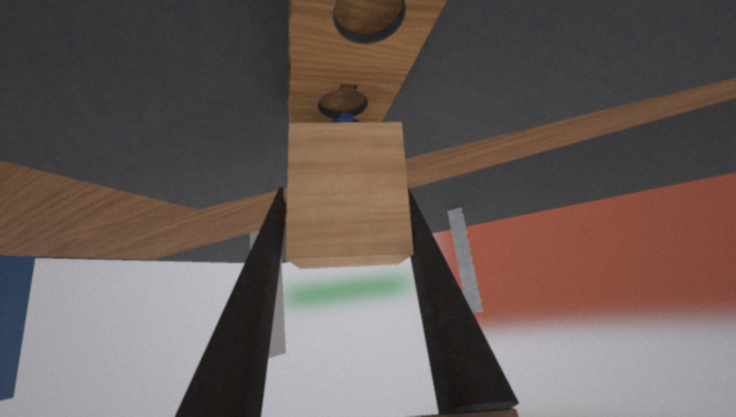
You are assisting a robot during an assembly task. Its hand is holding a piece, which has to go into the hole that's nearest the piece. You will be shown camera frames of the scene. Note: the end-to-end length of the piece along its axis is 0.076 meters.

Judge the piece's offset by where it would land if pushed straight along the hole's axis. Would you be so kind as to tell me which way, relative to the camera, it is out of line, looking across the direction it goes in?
Away from the camera
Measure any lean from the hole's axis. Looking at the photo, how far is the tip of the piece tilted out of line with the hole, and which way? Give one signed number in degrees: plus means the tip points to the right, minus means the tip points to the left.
4°
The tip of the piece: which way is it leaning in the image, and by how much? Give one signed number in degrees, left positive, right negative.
-4°
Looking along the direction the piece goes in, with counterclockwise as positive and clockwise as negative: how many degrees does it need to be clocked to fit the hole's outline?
-11°
